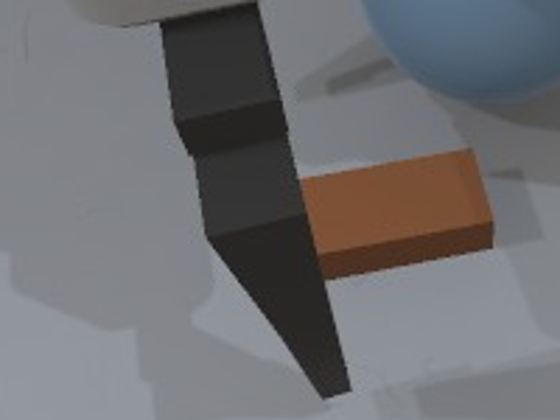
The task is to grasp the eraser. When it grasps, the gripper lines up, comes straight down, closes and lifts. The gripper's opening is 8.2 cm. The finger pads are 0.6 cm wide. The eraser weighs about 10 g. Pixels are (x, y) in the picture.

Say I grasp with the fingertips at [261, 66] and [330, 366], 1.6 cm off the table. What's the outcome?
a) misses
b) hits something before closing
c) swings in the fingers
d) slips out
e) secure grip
a
